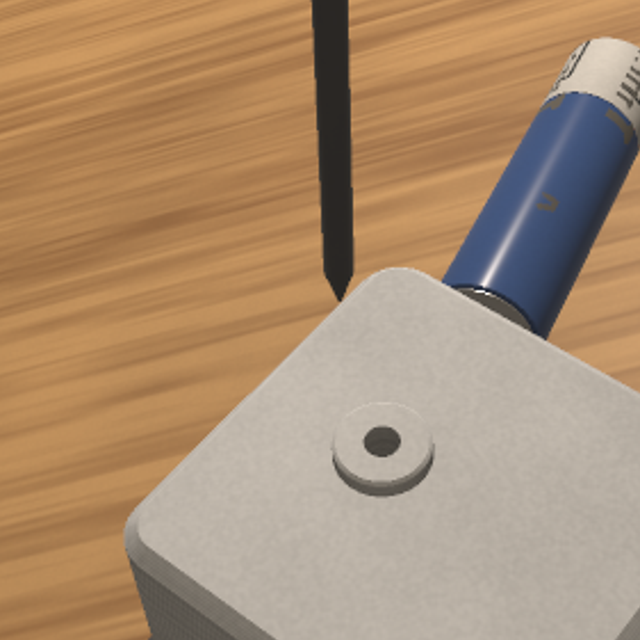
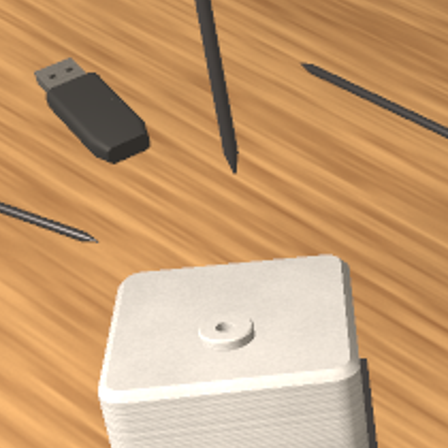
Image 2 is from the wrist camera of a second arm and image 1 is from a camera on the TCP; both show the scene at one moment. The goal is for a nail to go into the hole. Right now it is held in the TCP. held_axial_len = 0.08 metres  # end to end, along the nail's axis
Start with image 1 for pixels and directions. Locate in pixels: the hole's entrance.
(382, 441)

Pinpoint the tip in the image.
(339, 300)

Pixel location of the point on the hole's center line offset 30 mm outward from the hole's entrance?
(369, 265)

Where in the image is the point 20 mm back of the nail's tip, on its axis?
(334, 150)

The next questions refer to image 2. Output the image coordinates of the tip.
(234, 174)

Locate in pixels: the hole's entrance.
(225, 326)

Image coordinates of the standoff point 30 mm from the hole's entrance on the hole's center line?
(202, 193)

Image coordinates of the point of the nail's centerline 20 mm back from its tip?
(216, 73)

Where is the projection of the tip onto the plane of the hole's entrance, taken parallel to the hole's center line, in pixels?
(258, 319)

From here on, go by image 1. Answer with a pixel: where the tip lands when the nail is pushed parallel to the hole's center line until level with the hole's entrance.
(358, 490)

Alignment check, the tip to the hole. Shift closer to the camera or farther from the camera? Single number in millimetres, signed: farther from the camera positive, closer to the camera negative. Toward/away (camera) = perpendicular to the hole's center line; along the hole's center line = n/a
6.2

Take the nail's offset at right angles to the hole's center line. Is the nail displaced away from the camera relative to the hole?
No

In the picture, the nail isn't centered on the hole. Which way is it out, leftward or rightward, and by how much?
Leftward, 3.1 mm

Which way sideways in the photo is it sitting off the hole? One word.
left

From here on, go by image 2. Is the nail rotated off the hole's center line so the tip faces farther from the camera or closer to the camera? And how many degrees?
2° closer

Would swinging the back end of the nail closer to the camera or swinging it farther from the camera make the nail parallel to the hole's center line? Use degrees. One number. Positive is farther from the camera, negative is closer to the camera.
-2
